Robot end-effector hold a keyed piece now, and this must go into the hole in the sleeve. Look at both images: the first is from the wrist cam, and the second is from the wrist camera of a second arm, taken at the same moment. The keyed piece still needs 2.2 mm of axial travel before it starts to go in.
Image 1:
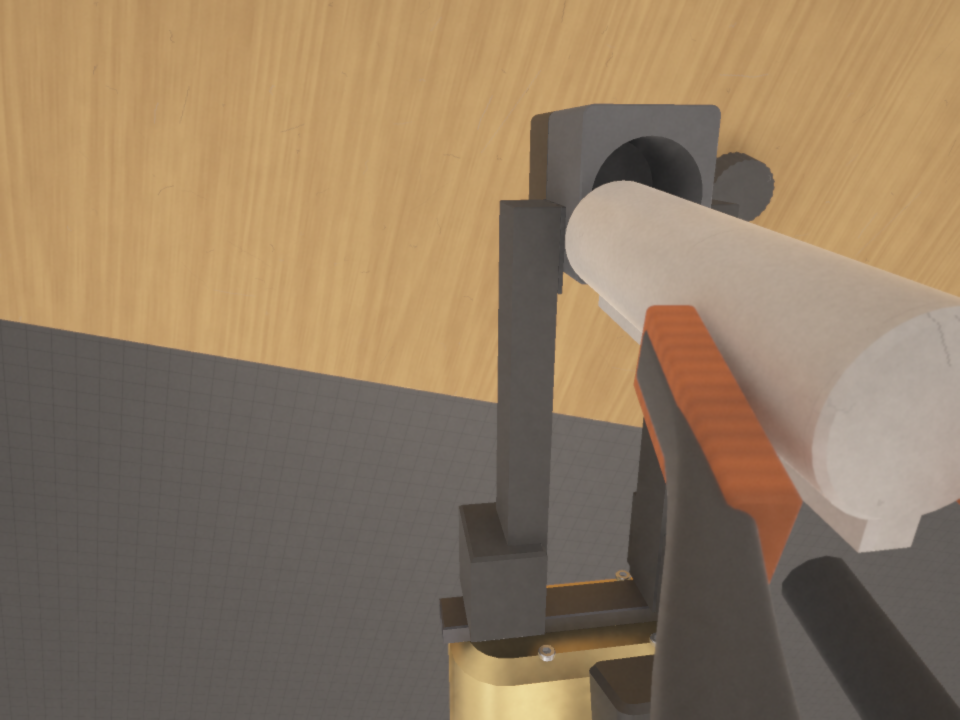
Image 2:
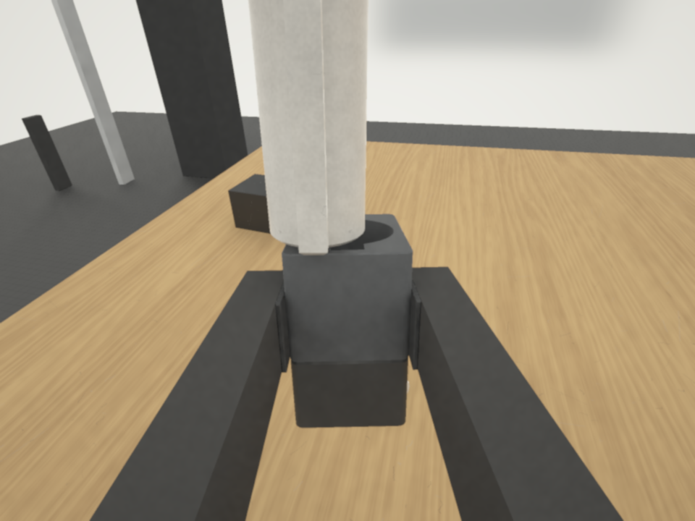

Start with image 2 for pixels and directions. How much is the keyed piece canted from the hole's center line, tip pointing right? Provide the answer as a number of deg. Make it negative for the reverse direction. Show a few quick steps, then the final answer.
Tip at (318, 231)
30 mm back along its center line: (313, 104)
If it were straight, that would be at (311, 104)
The difference has a component of 1.6 px right
At about 4.46 px/mm, that's 1.6 / 4.46 = 0.4 mm
Its back end leans asin(0.4 / 30) = 1° that way, so its tip points left
Answer: -1

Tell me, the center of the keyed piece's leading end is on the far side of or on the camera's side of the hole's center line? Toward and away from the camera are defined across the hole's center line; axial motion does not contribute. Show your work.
Image 2: tip at (318, 231), hole at (346, 230)
Image 1: tip at (616, 235), hole at (647, 197)
Let g be the gap along the axis, d the offset away from image 2's camera, and s the offset to the right in image 2
s ≈ -7.6 mm
In image 2 it looks 0.0 mm out along the axis: 0.96 g + 0.27 d + 0.01 s = 0.0
In image 1 it looks 9.2 mm across the axis (down is positive): -0.97 d - 0.23 s = 9.2
Solving: g = 2.2 mm, d = -7.7 mm
Answer: camera's side

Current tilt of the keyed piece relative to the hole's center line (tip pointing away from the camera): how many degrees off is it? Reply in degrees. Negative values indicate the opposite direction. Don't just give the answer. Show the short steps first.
If it were straight, the keyed piece would be seen about 74° from end-on
It's seen about 70° from end-on
Its back end leans 74 - 70 = 4° towards the camera, so its tip points away from the camera
Answer: 4

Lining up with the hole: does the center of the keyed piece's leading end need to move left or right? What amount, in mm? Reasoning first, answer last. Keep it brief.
Tip at (318, 231), hole at (346, 230)
Gap along the axis ≈ 2.2 mm
Pushed straight in, it lands at (318, 239)
Its miss has a component of 28.6 px left
Scale that way ≈ 3.75 px/mm
Offset = 28.6 / 3.75 = 7.6 mm
Answer: right, 7.6 mm
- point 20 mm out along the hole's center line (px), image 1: (688, 205)
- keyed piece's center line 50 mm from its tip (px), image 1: (735, 307)
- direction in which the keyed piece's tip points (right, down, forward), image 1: [-0.16, -0.38, 0.91]
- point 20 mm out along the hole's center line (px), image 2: (345, 156)
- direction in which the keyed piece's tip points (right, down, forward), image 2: [0.00, 0.91, 0.42]
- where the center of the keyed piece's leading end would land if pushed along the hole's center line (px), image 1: (613, 234)
